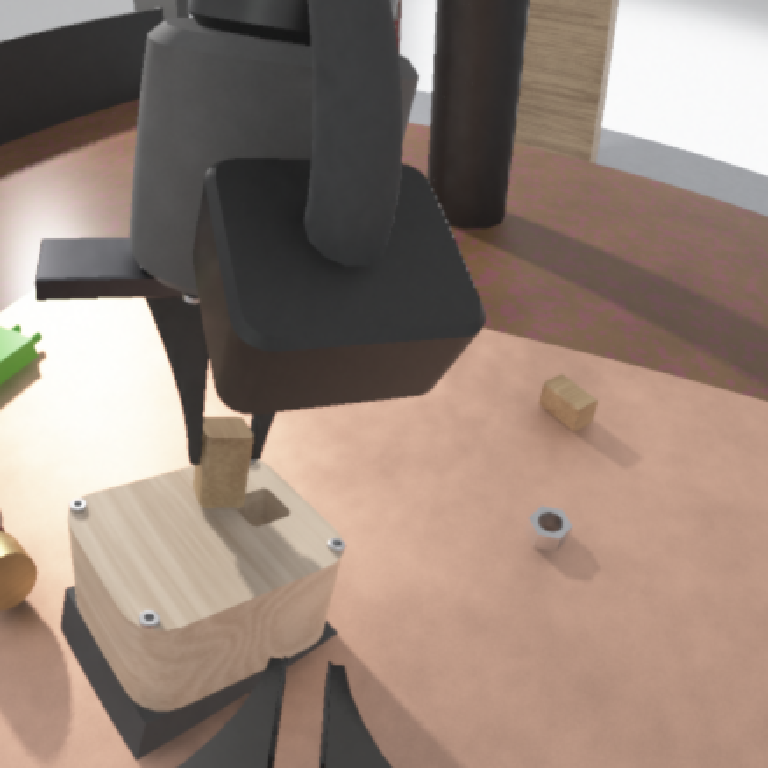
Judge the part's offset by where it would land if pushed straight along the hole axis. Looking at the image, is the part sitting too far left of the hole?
Yes

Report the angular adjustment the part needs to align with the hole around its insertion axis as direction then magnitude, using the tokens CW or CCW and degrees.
CCW 19

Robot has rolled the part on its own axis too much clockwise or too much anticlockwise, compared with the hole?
clockwise

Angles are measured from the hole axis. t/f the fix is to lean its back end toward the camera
true

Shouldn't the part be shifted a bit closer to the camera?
Yes

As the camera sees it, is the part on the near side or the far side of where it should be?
the far side
